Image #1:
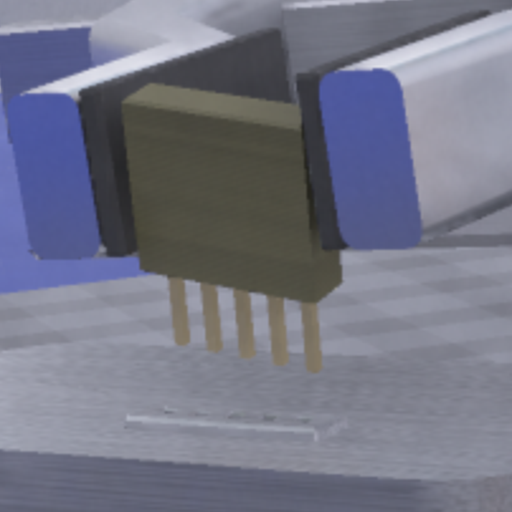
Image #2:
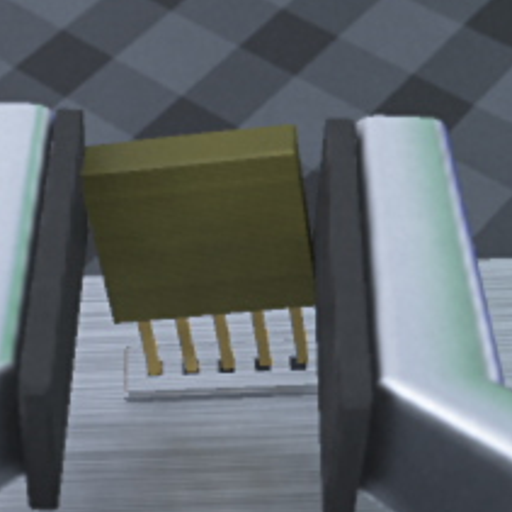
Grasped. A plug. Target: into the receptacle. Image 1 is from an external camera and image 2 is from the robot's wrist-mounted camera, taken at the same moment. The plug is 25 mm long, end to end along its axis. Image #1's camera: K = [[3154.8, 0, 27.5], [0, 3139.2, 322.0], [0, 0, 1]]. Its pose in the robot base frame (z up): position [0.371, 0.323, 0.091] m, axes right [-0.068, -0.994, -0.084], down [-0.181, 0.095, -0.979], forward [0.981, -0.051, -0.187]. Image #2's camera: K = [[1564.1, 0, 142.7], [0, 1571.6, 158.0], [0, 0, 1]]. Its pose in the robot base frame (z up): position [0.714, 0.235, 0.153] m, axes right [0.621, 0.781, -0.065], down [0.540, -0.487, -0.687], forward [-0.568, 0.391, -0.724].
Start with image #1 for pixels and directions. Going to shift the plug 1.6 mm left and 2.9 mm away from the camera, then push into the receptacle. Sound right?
No. That move goes the wrong way. Swing the plug's top 15° away from the camera, pivoting on its leading end. Twist it 3° counterclockwise, as seen from its top. Move the plug 1.6 mm left and 2.9 mm towards the camera. Then slide it straight in.
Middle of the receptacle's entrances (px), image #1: (234, 414)
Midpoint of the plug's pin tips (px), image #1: (247, 356)
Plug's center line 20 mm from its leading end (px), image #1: (228, 151)
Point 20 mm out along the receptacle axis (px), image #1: (218, 194)
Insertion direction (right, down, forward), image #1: [0.08, 0.98, 0.19]
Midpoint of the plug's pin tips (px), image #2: (228, 365)
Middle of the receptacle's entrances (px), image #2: (226, 365)
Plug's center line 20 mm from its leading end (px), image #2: (194, 190)
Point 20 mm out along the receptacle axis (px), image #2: (220, 230)
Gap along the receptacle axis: 4.6 mm
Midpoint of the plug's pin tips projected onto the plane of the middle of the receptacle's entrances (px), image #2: (229, 393)
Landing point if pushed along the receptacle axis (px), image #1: (251, 406)
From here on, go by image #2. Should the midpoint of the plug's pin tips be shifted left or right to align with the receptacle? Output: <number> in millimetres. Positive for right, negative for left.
-0.2
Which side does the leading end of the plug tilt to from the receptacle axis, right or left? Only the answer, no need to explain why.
Right
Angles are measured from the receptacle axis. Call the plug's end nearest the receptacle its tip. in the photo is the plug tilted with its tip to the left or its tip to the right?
right
